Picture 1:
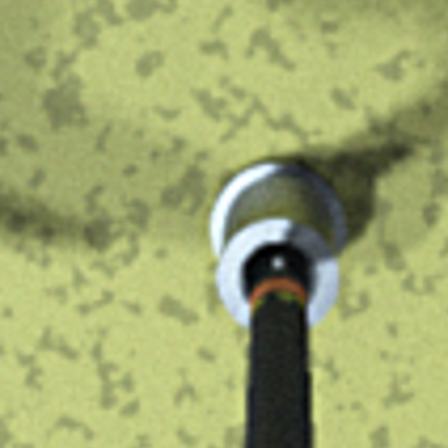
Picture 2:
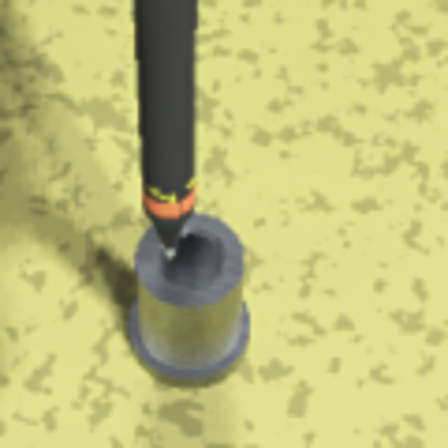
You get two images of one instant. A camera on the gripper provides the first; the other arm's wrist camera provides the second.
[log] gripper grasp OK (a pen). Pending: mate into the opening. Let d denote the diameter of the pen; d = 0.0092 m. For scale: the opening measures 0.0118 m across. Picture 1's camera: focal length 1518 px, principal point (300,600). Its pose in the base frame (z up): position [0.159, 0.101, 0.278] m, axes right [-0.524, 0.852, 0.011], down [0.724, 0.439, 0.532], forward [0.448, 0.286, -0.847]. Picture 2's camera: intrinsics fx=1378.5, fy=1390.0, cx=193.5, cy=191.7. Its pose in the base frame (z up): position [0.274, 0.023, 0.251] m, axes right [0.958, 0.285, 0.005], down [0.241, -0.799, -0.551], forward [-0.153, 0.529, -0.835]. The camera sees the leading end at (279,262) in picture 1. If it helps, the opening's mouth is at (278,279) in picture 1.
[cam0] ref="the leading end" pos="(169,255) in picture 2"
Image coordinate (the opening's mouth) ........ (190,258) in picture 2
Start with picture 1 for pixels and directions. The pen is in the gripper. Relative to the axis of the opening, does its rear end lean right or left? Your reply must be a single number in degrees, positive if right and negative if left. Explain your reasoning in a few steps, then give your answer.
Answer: Leading end at (279,262)
50 mm back along its center line: (279,385)
If it were straight, that would be at (279,385)
The difference has a component of 0.0 px left
At about 7.17 px/mm, that's 0.0 / 7.17 = 0.0 mm
Its rear end leans asin(0.0 / 50) = 0° that way
Answer: 0

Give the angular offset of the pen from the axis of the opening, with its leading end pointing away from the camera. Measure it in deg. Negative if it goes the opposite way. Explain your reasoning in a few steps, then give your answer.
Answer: Leading end at (279,262)
50 mm back along its center line: (279,385)
If it were straight, that would be at (279,385)
The difference has a component of 0.0 px towards the camera
At about 6.61 px/mm, that's 0.0 / 6.61 = 0.0 mm
Its rear end leans asin(0.0 / 50) = 0° that way
Answer: 0

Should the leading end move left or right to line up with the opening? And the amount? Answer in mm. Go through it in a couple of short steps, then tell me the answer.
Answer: Leading end at (279,262), opening at (278,279)
Gap along the axis ≈ 2.3 mm
Pushed straight in, it lands at (279,257)
Its miss has a component of 0.8 px right
Scale that way ≈ 5.9 px/mm
Offset = 0.8 / 5.9 = 0.1 mm
Answer: 0.1 mm left

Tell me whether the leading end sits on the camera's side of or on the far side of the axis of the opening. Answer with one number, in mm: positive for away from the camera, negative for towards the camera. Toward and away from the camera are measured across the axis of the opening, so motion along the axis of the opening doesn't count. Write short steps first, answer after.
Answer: Picture 1: leading end at (279,262), opening at (278,279)
Picture 2: leading end at (169,255), opening at (190,258)
Let g be the gap along the axis, d the offset away from picture 1's camera, and s the offset to the right in picture 1
s ≈ 0.1 mm
In picture 1 it looks -2.8 mm out along the axis: 0.35 g + 0.94 d = -2.8
In picture 2 it looks 0.5 mm out along the axis: 0.51 g + 0.22 d + 0.83 s = 0.5
Solving: g = 2.5 mm, d = -3.9 mm
Answer: -3.9

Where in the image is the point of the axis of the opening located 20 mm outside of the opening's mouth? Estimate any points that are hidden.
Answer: (278,323)

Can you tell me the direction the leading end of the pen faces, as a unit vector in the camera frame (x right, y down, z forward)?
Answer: [-0.01, -0.53, 0.85]

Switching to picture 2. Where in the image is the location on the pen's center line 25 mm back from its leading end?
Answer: (168,179)

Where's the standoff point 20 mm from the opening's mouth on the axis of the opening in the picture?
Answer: (190,199)

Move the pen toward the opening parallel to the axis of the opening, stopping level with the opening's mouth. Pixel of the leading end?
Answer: (169,262)
